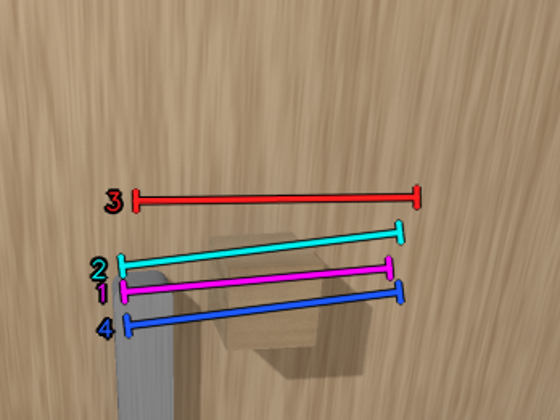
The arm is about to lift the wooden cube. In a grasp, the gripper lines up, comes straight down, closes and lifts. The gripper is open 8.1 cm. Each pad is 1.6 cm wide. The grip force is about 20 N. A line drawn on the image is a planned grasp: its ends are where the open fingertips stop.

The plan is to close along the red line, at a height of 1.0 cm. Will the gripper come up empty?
Yes.
